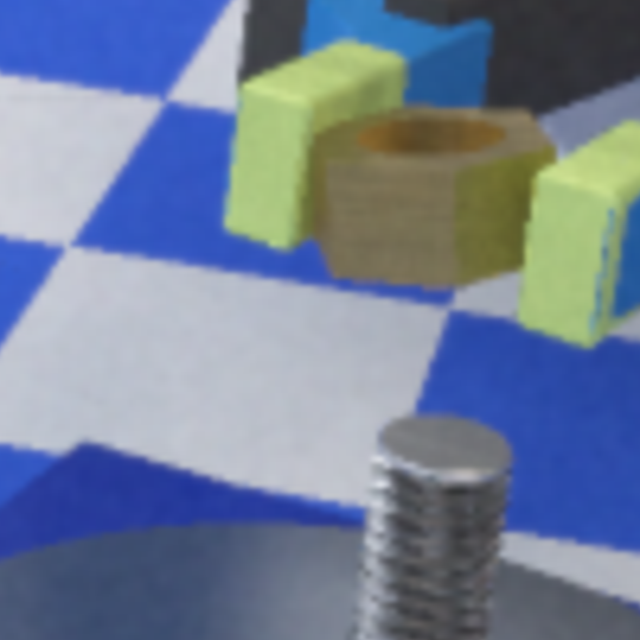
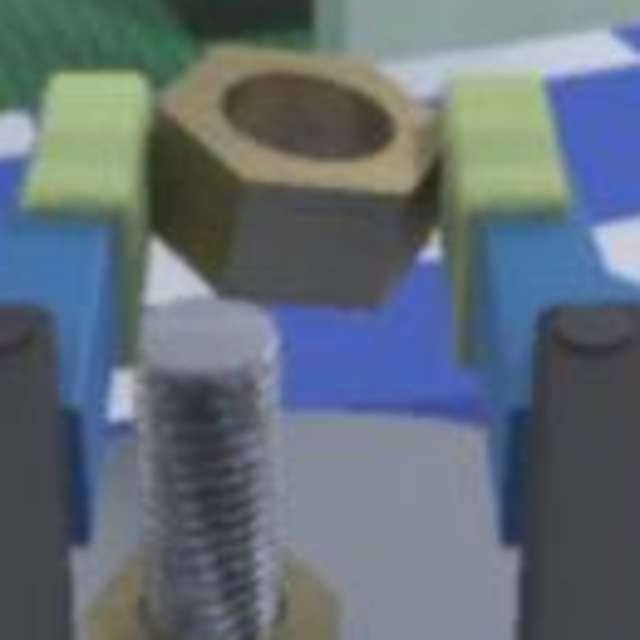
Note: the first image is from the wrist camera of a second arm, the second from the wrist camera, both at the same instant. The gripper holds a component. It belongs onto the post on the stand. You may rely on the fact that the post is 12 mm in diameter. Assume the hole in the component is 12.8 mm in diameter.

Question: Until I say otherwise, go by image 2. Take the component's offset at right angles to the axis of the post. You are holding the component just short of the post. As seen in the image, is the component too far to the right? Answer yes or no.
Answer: Yes

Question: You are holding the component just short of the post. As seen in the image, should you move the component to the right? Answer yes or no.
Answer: No

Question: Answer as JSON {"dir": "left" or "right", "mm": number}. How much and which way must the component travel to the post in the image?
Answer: {"dir": "left", "mm": 6.1}

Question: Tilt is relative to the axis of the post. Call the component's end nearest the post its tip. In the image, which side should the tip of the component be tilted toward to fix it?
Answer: Right

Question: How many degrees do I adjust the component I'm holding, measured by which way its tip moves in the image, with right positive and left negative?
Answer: 10°

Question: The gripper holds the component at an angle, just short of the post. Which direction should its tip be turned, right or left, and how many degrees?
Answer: Right, 10 degrees

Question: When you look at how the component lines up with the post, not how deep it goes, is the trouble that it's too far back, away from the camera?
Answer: No

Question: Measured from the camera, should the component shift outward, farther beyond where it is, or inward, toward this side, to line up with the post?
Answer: Outward
